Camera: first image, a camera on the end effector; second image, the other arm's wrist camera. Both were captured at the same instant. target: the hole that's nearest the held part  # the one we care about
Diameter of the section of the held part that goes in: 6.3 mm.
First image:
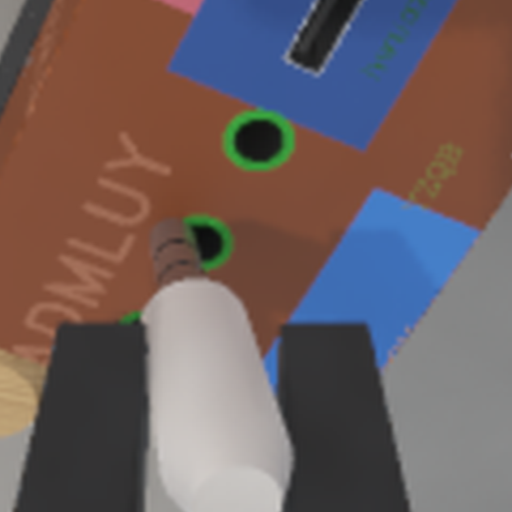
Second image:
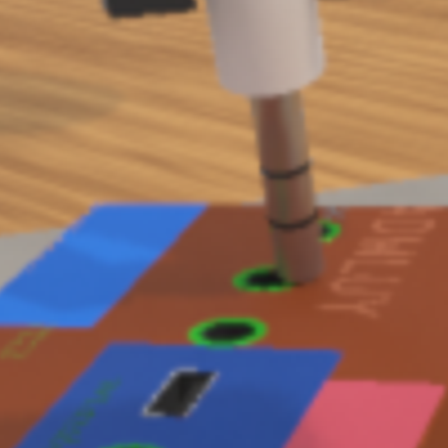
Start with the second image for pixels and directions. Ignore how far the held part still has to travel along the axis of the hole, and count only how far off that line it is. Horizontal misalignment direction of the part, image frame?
right
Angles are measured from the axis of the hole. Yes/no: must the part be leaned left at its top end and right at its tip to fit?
no
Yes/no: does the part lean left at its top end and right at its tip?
yes
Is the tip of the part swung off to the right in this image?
Yes.
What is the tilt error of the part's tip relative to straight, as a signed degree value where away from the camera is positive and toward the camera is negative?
+14.2°
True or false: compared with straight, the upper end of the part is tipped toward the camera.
True
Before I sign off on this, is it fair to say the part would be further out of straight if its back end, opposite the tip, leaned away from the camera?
No
